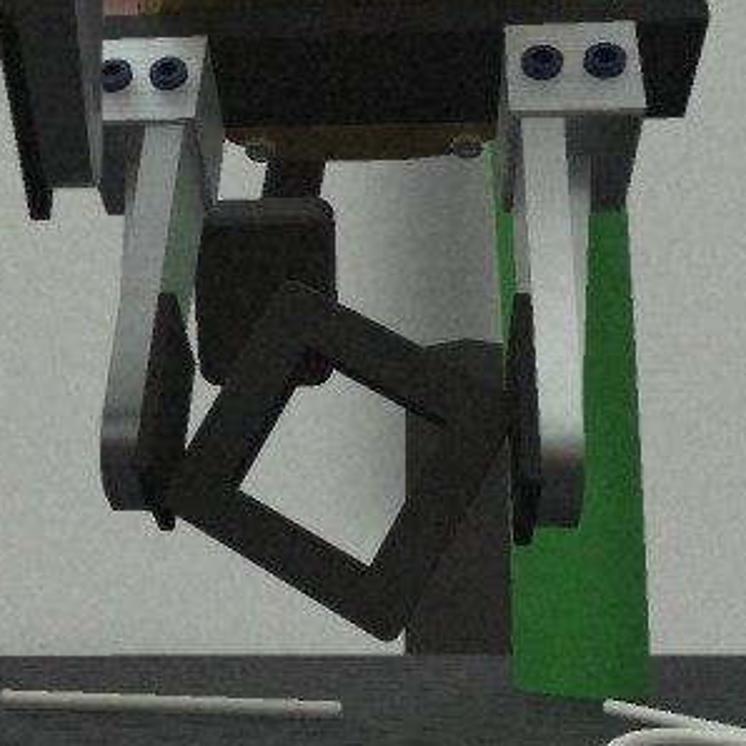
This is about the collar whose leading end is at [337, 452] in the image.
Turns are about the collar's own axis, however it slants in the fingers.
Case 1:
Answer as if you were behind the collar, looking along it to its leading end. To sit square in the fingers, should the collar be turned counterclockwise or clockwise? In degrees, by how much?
28 deg clockwise
